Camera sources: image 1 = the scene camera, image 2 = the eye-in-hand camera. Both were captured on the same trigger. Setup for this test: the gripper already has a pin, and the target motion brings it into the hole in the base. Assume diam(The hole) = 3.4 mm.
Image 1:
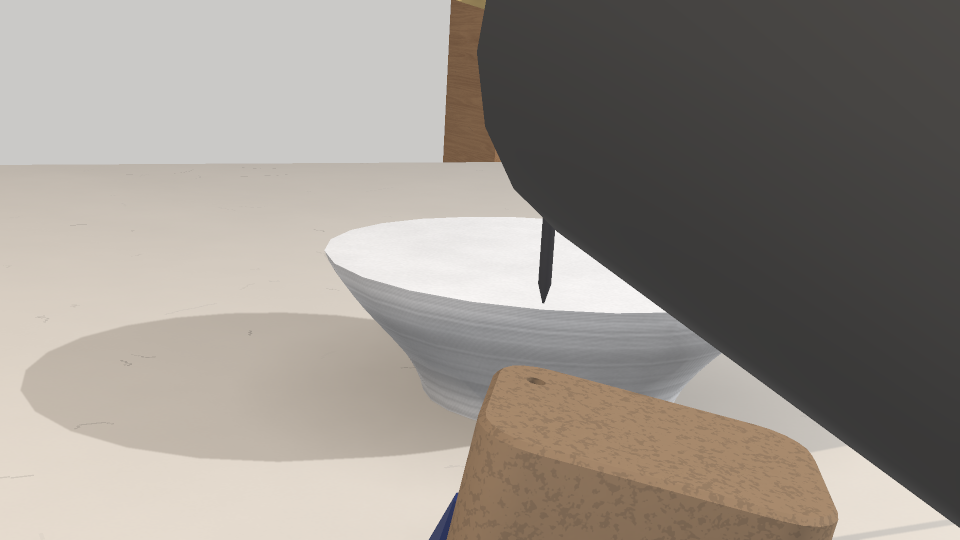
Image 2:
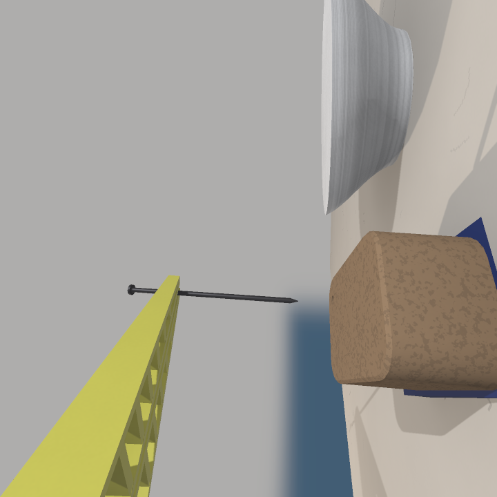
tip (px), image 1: (543, 303)
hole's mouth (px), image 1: (535, 381)
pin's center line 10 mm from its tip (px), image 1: (547, 243)
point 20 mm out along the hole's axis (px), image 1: (565, 269)
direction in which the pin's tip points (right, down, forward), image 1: [-0.06, 0.98, 0.16]
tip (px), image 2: (298, 301)
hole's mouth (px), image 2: (332, 299)
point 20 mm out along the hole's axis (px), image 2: (283, 296)
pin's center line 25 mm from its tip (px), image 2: (239, 297)
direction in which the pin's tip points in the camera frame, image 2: [0.98, 0.03, -0.22]
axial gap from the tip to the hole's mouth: 13.6 mm
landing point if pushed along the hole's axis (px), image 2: (331, 303)
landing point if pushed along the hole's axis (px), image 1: (523, 379)

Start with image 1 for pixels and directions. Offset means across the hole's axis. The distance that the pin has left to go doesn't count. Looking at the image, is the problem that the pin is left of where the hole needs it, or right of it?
It's left of it.

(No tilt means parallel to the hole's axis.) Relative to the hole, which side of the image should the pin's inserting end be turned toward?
Left

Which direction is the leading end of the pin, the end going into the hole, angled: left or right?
right

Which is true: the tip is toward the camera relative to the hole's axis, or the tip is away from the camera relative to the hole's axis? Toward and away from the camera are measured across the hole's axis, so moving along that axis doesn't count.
toward

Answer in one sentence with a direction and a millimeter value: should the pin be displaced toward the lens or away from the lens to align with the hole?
It should be displaced 1.1 mm away from the lens.

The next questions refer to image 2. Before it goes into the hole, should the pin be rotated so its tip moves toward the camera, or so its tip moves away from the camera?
It should be rotated so its tip moves away from the camera.

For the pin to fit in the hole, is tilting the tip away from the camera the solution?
Yes
